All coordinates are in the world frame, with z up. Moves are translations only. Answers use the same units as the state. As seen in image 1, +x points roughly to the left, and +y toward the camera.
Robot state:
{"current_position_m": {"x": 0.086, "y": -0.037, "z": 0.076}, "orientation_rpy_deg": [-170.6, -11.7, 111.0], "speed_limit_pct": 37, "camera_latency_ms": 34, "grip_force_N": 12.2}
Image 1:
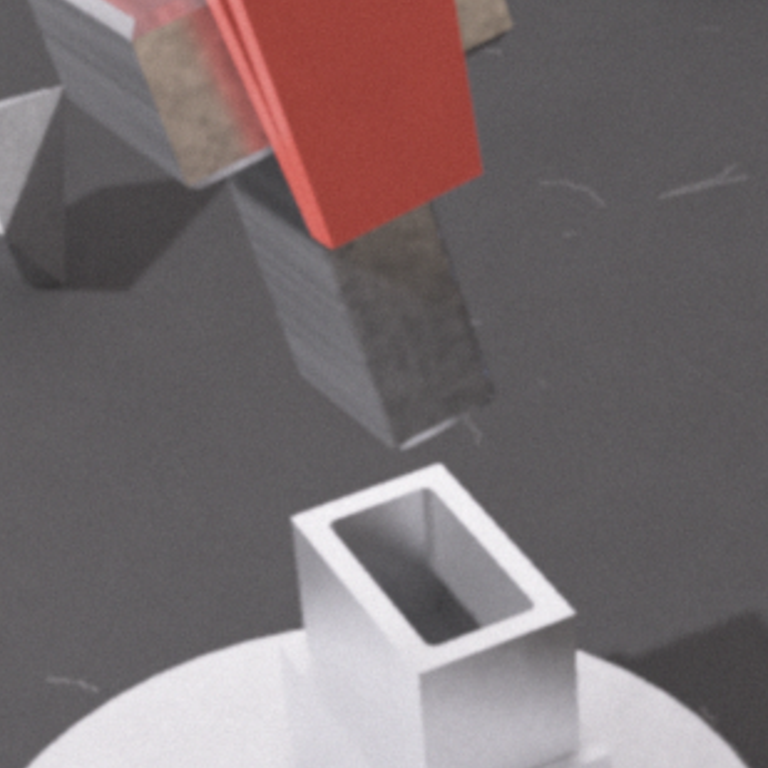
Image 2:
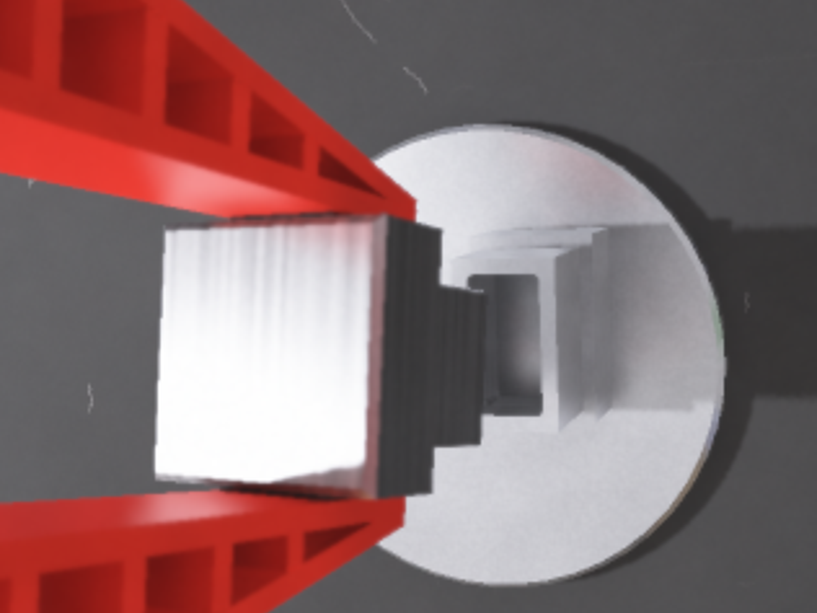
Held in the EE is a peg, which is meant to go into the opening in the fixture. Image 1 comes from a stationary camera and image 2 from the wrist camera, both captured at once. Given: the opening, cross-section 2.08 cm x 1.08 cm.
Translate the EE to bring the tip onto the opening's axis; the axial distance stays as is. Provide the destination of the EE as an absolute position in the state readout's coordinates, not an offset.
{"x": 0.085, "y": -0.038, "z": 0.076}

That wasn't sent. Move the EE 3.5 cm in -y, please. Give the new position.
{"x": 0.086, "y": -0.072, "z": 0.076}
